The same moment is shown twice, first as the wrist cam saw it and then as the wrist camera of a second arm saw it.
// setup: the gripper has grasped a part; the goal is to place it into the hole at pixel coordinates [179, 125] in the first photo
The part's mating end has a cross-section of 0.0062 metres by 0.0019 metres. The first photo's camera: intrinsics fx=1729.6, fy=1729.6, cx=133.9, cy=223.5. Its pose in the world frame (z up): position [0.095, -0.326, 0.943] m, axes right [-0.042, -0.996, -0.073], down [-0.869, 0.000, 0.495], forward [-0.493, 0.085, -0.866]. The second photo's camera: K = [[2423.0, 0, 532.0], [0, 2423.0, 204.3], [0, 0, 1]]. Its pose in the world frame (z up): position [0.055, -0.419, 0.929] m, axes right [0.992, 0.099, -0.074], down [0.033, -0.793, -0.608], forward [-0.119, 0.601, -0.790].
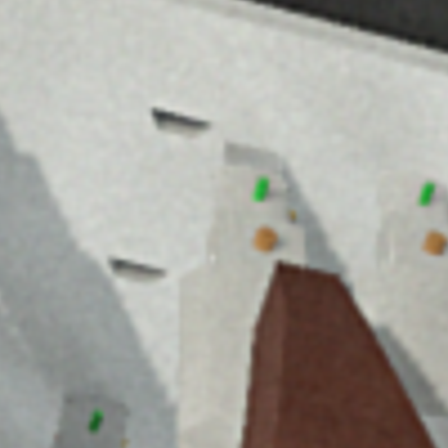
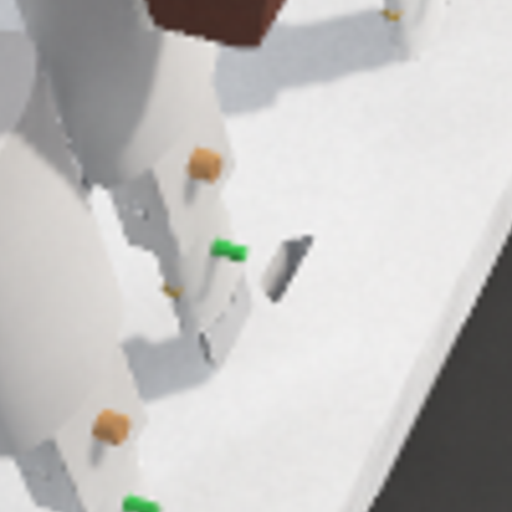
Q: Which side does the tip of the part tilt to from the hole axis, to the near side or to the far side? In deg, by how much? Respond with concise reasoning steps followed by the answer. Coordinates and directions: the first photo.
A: Tip at (250, 154)
30 mm back along its center line: (259, 308)
If it were straight, that would be at (244, 311)
The difference has a component of 3.6 px to the near side
At about 9.57 px/mm, that's 3.6 / 9.57 = 0.4 mm
Its tail end leans asin(0.4 / 30) = 1° that way, so its tip points to the far side
Answer: 1 deg to the far side
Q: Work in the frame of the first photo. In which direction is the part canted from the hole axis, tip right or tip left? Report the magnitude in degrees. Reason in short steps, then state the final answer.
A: Tip at (250, 154)
30 mm back along its center line: (259, 308)
If it were straight, that would be at (244, 311)
The difference has a component of 14.2 px right
At about 11.36 px/mm, that's 14.2 / 11.36 = 1.2 mm
Its tail end leans asin(1.2 / 30) = 2° that way, so its tip points left
Answer: 2 deg left
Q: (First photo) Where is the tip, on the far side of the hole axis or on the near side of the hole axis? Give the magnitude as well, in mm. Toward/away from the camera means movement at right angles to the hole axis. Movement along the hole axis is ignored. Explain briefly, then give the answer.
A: The first photo: tip at (250, 154), hole at (179, 125)
The second photo: tip at (225, 336), hole at (283, 266)
Let g be the gap along the axis, d the offset away from the first photo's camera, and s the offset to the right in the first photo
s ≈ 7.5 mm
In the first photo it looks 2.2 mm out along the axis: 0.45 g + 0.89 d - 0.04 s = 2.2
In the second photo it looks -5.4 mm across the axis (right is positive): -0.9 d - 0.44 s = -5.4
Solving: g = 0.9 mm, d = 2.3 mm
Answer: 2.3 mm to the far side
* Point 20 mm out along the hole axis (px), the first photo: (169, 220)
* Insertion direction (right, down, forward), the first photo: [0.07, -0.49, 0.87]
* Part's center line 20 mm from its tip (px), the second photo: (173, 177)
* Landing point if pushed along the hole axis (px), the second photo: (228, 344)
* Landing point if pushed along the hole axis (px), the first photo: (250, 150)
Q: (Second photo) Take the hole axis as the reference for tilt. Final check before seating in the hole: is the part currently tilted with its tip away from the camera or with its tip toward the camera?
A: It is tilted with its tip 2° away from the camera.
